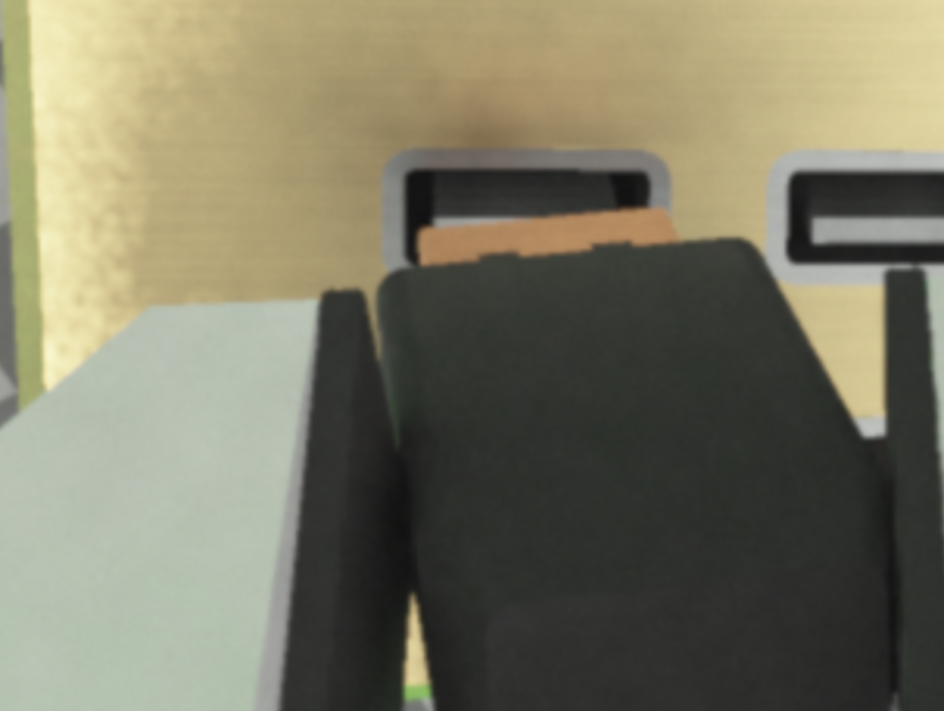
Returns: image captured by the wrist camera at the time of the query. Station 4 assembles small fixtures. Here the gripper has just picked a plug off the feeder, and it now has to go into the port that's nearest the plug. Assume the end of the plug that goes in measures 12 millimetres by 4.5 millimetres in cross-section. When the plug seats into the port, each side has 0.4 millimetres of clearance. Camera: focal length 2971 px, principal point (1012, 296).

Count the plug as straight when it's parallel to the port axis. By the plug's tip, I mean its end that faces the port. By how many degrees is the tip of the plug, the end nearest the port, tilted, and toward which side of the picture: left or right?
4° to the left
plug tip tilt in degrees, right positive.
-4
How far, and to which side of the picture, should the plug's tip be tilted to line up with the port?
4° to the right
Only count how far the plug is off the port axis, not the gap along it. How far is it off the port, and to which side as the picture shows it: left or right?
0.6 mm to the right
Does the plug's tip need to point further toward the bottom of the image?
Yes
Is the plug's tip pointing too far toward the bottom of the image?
No
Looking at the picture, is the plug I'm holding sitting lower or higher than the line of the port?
higher
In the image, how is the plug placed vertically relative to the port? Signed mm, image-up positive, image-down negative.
+0.7 mm
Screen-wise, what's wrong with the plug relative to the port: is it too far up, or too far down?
It's too far up on the screen.
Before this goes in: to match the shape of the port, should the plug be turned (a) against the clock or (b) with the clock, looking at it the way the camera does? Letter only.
b
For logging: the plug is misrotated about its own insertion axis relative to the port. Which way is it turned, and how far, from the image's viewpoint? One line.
counterclockwise 4 degrees
